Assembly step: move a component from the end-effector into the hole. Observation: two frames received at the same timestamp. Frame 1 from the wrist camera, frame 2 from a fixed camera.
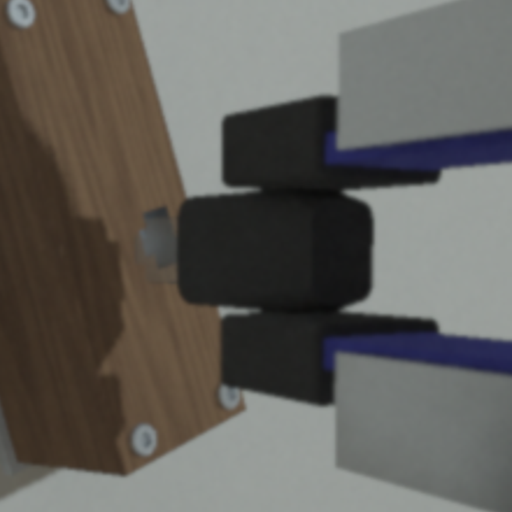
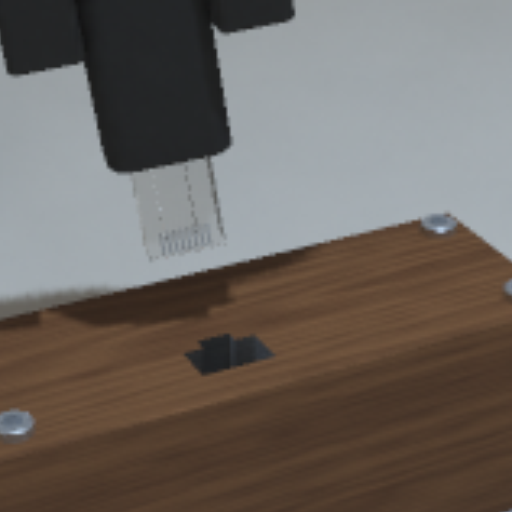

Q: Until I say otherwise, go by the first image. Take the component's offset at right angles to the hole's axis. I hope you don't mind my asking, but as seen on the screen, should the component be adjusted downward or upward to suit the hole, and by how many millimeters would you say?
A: Upward, 2.4 mm
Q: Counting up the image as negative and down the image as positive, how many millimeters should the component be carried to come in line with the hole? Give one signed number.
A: -2.4 mm
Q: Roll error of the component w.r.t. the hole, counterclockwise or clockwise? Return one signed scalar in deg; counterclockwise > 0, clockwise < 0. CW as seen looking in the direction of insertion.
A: -16
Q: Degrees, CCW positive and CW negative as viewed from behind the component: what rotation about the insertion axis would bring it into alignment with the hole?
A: 16°
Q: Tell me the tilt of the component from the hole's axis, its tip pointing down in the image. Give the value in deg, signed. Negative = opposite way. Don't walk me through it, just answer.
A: -6
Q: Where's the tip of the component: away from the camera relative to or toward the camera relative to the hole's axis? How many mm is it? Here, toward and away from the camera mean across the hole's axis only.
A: Toward, 13.0 mm
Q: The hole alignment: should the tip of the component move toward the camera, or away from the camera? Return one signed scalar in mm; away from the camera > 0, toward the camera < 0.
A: 13.0
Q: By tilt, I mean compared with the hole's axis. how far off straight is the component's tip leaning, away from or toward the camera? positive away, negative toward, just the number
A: +9°
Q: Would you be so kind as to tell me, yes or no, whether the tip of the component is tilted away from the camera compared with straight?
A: Yes
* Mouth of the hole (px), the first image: [162, 237]
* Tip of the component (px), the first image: [159, 250]
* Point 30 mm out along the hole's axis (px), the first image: [278, 214]
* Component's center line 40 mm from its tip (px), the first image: [319, 251]
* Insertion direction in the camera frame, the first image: [-0.55, 0.11, 0.83]
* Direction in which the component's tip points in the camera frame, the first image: [-0.44, -0.02, 0.90]
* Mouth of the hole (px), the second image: [229, 354]
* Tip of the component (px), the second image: [185, 245]
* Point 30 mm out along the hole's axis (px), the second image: [226, 170]
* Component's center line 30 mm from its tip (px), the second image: [148, 50]
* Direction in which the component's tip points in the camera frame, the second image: [0.15, 0.87, 0.47]
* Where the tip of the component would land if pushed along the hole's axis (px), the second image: [187, 316]
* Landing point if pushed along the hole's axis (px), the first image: [117, 258]
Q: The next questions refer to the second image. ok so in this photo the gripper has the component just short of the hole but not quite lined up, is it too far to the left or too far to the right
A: too far to the left
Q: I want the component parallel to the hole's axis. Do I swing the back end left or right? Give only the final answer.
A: Right
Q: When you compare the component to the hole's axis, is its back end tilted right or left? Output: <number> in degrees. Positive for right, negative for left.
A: -8
